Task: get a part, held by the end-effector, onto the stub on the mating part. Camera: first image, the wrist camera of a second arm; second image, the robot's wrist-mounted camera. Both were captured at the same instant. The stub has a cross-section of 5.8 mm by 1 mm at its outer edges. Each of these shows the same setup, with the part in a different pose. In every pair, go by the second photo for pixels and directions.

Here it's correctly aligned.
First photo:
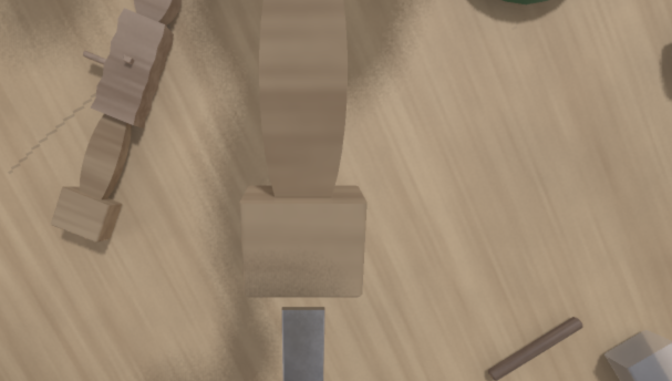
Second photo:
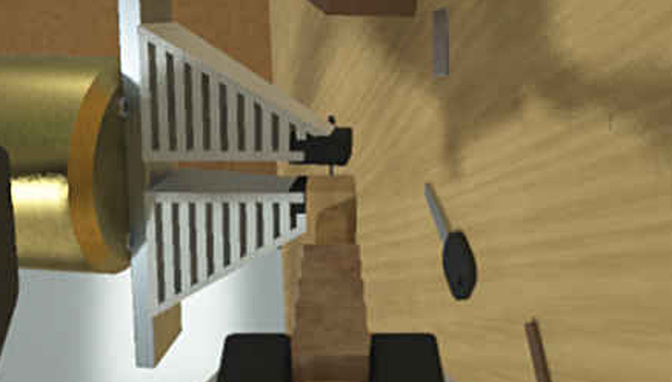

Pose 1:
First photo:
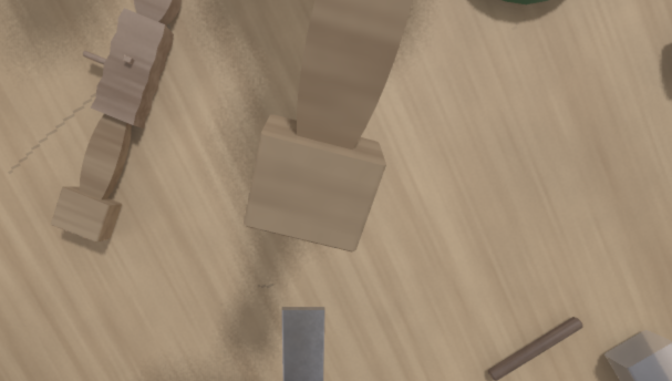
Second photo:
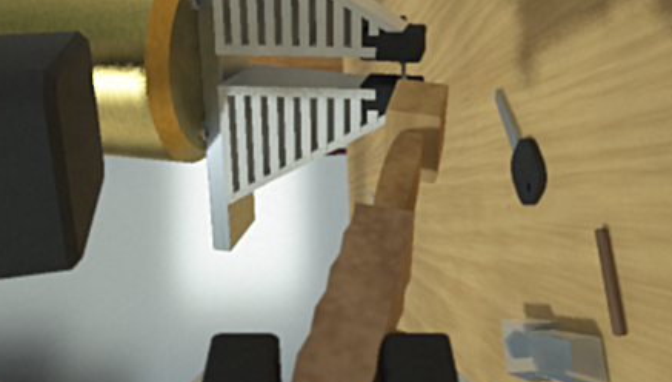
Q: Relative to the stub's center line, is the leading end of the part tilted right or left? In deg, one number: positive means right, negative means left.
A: +11
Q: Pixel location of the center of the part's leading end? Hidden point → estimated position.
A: (421, 113)

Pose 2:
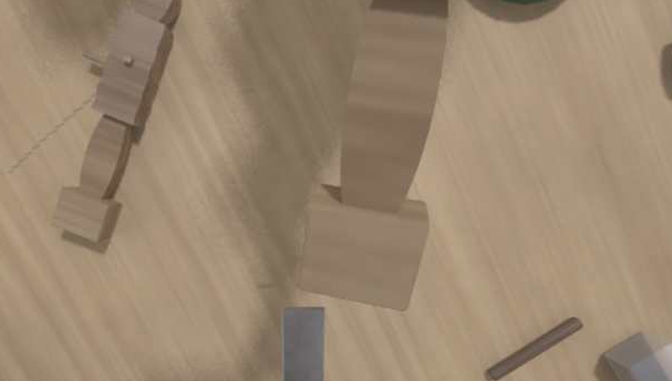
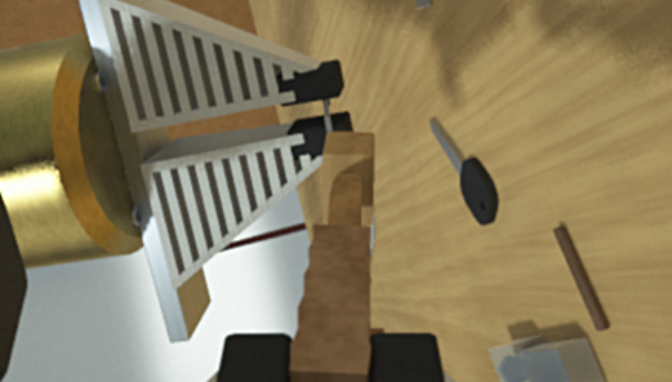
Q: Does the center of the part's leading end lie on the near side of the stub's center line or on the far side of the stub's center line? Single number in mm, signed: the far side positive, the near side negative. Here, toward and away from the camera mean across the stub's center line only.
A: +7
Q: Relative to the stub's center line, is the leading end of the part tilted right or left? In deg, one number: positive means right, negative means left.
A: +7
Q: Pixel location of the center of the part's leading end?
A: (350, 164)

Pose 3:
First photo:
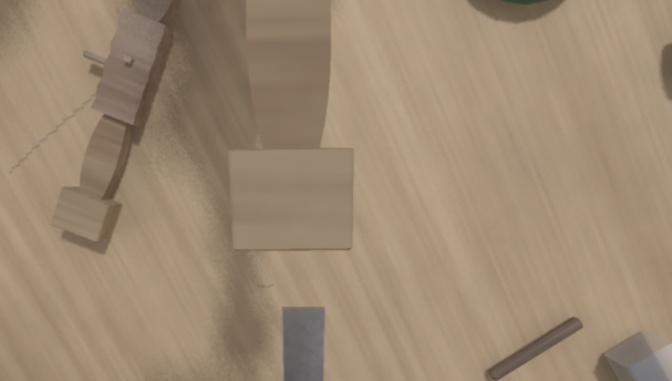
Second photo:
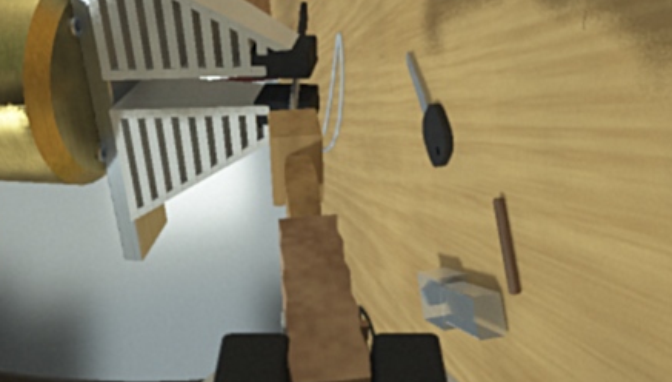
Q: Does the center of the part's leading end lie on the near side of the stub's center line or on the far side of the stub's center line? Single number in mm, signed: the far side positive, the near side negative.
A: -1
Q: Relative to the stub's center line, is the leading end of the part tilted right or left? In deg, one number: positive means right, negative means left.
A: -6
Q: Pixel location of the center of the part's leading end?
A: (293, 141)
